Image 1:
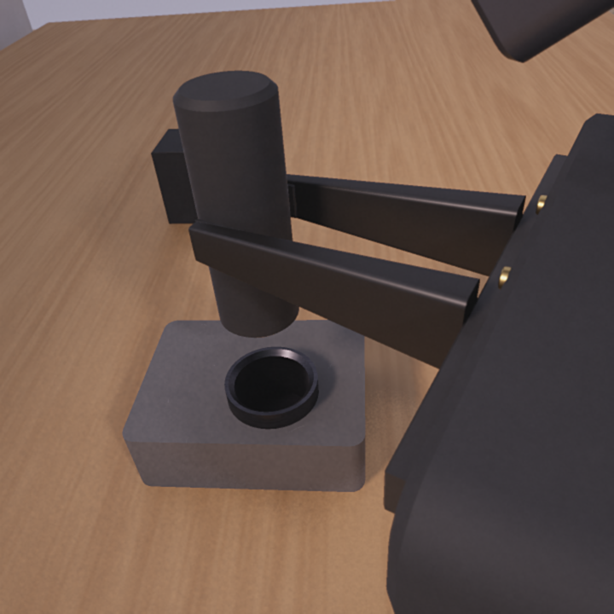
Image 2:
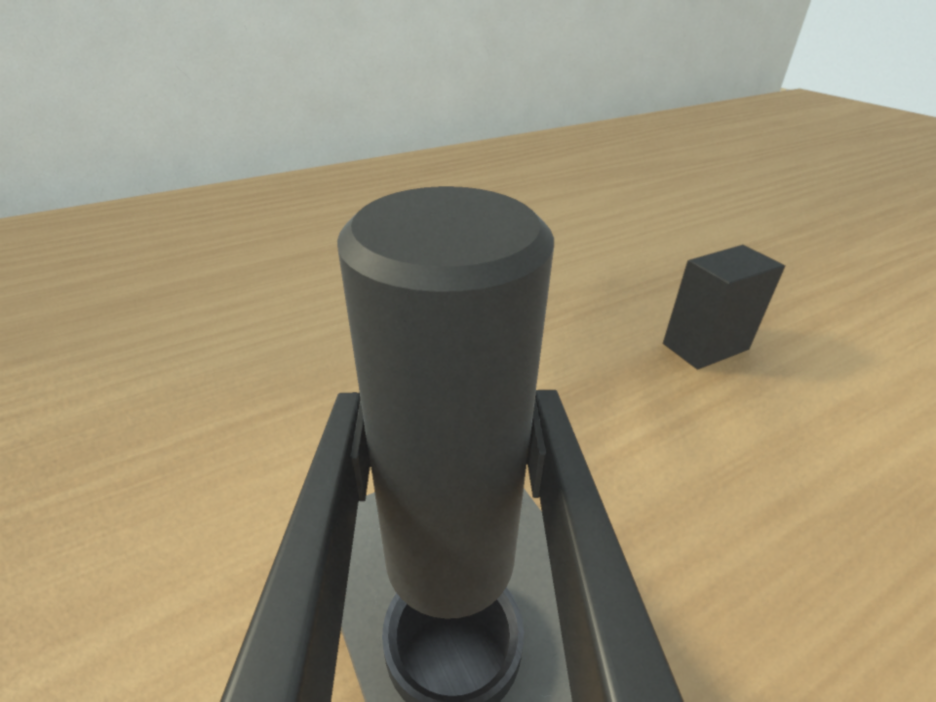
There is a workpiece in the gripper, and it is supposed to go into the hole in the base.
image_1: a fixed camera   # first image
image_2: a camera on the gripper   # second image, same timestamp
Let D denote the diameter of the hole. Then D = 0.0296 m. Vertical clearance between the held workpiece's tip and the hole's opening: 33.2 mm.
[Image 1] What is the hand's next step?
It's lined up and straight, so slide it straight in.
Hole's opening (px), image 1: (271,378)
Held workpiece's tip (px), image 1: (260,314)
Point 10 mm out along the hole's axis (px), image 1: (268,360)
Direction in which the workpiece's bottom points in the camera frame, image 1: [0.07, 0.77, 0.63]
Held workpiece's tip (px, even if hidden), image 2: (450,558)
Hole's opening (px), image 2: (453,628)
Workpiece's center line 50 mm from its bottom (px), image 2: (448,390)
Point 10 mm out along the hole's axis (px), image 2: (453,609)
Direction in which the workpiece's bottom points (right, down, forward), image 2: [-0.01, 0.79, 0.61]
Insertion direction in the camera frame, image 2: [-0.01, 0.79, 0.61]
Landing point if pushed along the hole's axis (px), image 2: (451,628)
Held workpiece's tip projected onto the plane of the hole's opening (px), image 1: (270,379)
